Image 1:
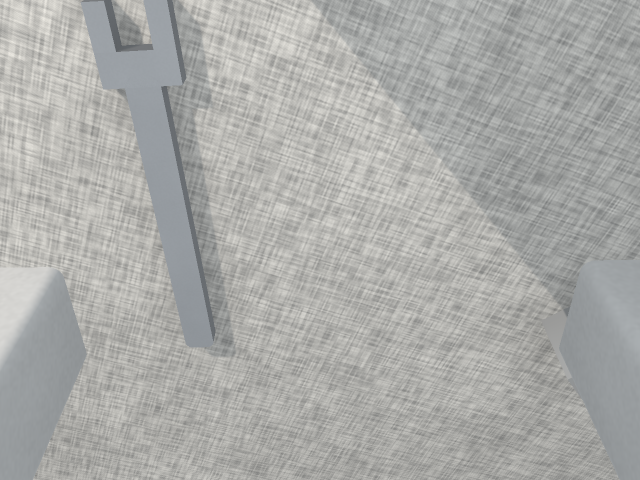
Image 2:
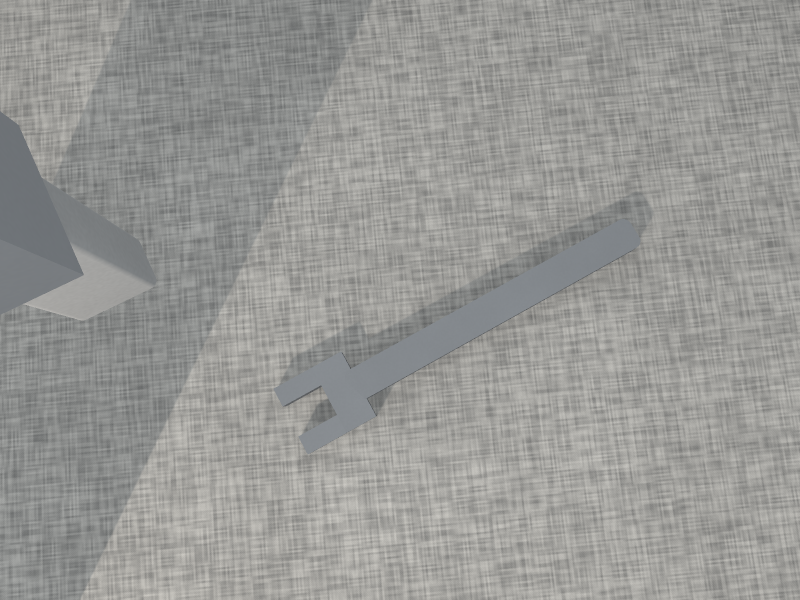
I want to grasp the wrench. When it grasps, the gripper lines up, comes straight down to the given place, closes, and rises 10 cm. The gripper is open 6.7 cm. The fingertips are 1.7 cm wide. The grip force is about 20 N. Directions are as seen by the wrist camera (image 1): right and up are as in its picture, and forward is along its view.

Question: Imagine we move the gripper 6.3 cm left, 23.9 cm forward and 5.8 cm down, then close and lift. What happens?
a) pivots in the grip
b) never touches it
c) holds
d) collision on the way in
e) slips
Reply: b
